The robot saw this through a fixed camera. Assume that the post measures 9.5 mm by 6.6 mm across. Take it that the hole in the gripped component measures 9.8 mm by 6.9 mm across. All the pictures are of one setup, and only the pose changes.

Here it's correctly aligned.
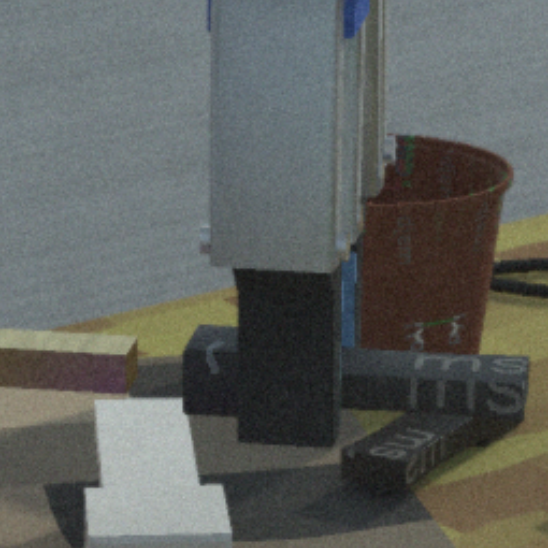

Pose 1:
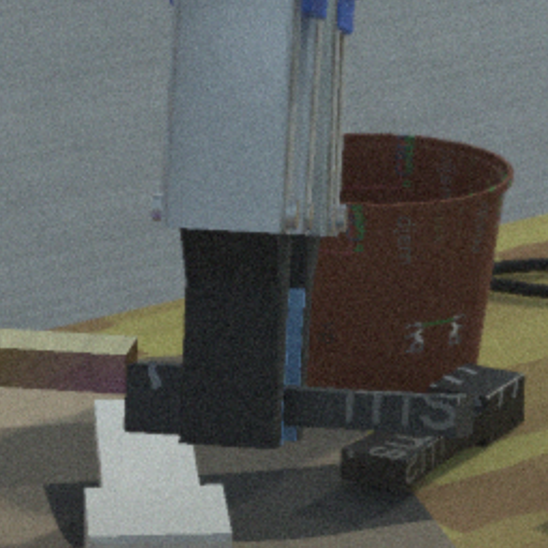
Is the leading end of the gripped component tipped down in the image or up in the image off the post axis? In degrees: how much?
0°
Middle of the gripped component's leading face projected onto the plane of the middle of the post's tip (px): (131, 395)

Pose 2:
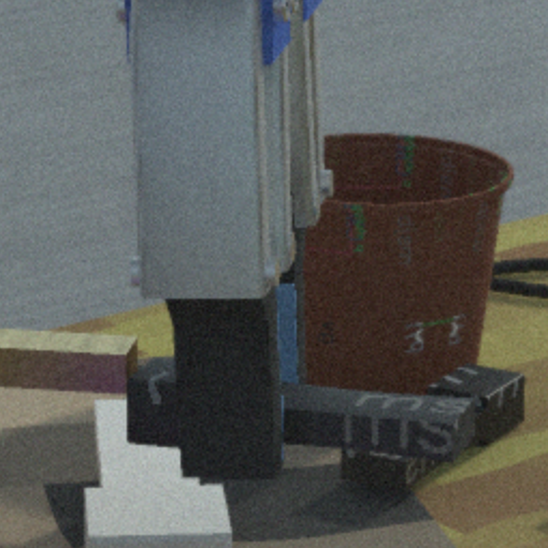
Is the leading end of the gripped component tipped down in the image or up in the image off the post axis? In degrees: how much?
Up, 2°
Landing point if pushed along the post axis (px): (133, 399)

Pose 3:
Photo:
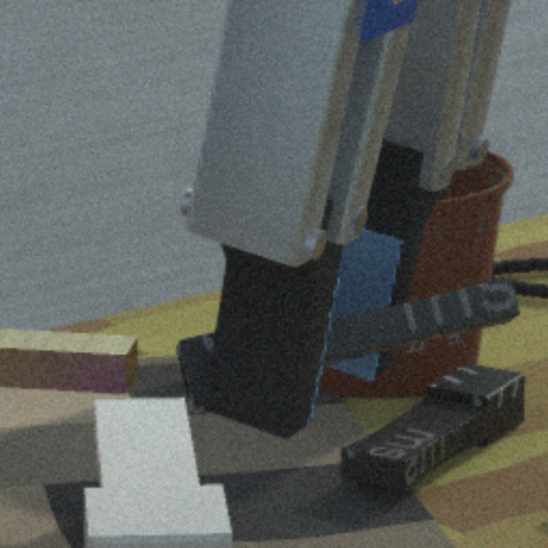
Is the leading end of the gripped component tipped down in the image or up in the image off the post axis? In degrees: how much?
Down, 17°
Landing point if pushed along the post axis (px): (127, 374)

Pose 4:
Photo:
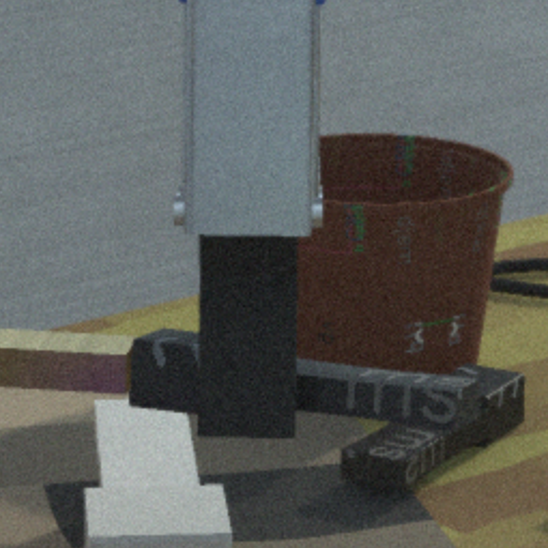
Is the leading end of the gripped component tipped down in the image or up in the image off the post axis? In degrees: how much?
Up, 3°
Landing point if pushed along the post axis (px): (131, 365)
